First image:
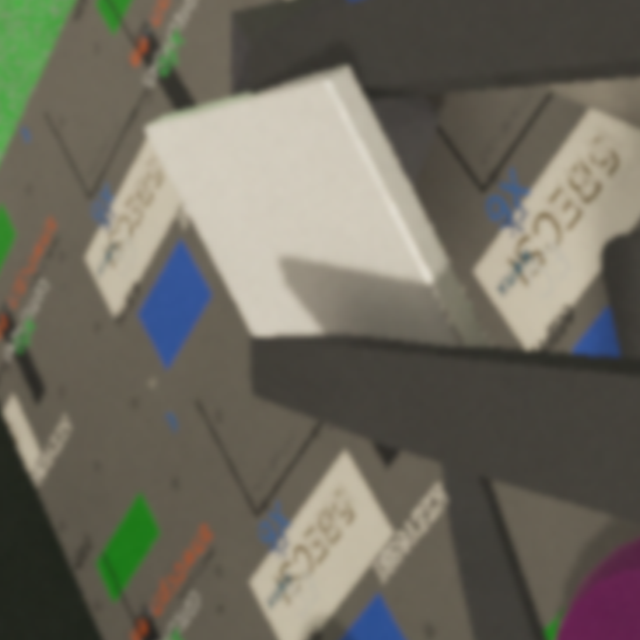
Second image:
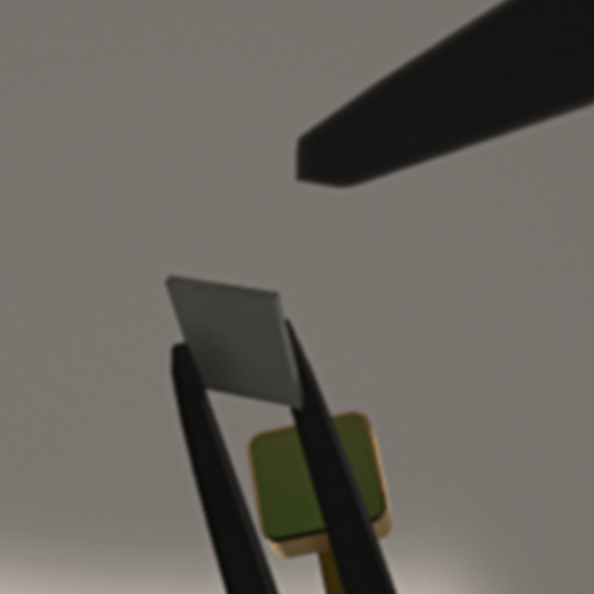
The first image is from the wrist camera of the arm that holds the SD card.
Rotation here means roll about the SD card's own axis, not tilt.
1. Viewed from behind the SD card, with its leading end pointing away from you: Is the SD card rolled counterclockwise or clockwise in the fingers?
Counterclockwise
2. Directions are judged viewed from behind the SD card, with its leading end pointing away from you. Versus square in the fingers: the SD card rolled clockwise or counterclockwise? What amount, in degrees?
Counterclockwise, 29°
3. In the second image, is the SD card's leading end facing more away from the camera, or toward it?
Toward
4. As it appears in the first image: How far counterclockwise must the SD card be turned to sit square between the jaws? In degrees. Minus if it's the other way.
-29
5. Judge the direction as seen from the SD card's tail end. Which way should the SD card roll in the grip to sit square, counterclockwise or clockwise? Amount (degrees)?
Clockwise, 29°
